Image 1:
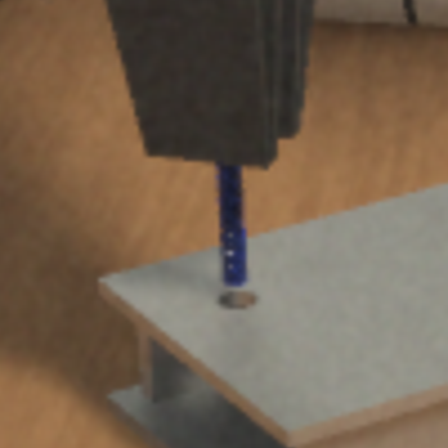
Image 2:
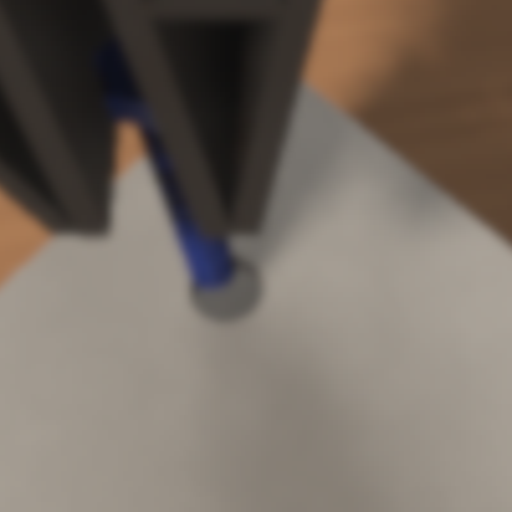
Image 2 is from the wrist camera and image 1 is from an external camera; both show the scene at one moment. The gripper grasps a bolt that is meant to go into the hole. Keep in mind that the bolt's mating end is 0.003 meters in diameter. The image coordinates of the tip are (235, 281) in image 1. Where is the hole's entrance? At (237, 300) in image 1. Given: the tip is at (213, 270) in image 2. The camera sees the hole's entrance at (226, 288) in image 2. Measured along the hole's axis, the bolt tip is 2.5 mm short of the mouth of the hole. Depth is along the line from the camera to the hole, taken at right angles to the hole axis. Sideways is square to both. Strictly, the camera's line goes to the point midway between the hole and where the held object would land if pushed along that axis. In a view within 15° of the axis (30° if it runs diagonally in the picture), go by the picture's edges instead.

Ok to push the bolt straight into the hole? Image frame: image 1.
Yes. It's lined up and straight, so push it straight in.
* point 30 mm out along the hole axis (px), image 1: (224, 51)
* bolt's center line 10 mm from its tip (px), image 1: (230, 200)
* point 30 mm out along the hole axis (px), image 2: (137, 29)
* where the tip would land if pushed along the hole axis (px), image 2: (219, 288)
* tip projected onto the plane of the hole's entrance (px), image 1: (236, 301)
